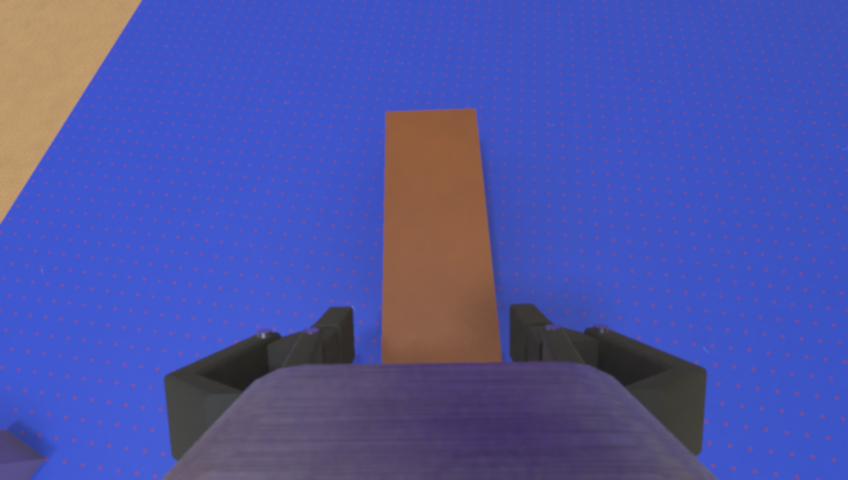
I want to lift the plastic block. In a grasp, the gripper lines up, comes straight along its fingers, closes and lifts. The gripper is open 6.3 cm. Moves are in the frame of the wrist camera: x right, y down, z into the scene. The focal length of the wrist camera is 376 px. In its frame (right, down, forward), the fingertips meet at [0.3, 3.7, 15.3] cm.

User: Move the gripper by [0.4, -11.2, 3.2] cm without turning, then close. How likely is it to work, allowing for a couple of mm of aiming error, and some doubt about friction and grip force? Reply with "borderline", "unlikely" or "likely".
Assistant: unlikely
